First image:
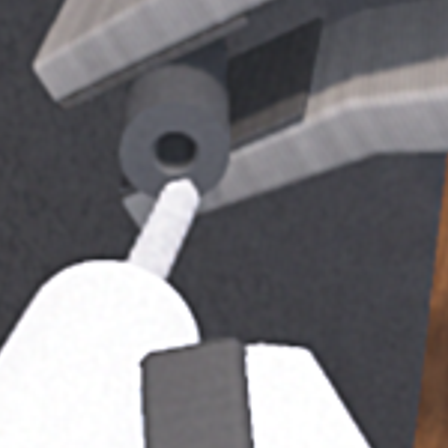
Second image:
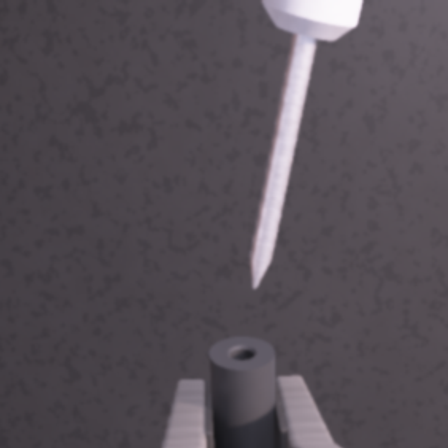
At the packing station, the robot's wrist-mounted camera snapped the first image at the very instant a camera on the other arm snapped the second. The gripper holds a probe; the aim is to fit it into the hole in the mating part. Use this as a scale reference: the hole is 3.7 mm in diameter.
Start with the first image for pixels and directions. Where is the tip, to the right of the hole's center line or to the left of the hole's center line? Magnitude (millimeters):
right, 1 mm

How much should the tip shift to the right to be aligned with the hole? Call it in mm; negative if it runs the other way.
-1

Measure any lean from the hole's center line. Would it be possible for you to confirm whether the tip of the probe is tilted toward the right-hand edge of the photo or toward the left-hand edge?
It is tilted toward the right-hand edge.

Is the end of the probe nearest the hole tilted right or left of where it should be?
right

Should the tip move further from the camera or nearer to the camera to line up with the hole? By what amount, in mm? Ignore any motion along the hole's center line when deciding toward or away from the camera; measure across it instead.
further, 3 mm

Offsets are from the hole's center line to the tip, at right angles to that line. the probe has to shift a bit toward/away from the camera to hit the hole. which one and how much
away, 3 mm

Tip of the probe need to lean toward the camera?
Yes

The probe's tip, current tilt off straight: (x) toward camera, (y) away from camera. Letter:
y

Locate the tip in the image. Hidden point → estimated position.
[187, 183]

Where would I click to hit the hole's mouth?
[174, 153]

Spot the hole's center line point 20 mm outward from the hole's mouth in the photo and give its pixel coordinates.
[171, 259]

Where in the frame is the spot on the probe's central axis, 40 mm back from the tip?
[94, 379]

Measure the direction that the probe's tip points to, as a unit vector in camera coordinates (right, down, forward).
[0.22, -0.27, 0.94]

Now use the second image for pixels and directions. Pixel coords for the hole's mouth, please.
[242, 352]

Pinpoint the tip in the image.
[254, 287]

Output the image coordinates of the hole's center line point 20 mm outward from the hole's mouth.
[239, 225]

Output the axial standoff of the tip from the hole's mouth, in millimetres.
12 mm

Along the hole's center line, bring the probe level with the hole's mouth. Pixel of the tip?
[254, 360]

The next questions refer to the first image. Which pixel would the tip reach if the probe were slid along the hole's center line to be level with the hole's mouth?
[188, 124]

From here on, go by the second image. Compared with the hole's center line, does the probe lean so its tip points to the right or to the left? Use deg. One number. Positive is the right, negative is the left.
-11

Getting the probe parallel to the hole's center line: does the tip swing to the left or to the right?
right
